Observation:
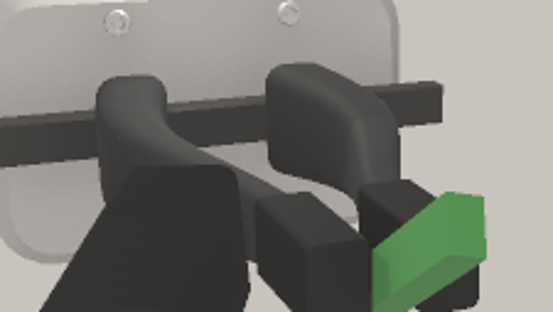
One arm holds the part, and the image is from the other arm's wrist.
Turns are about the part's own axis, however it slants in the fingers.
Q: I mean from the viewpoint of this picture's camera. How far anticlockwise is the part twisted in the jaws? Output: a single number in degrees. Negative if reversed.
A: -13
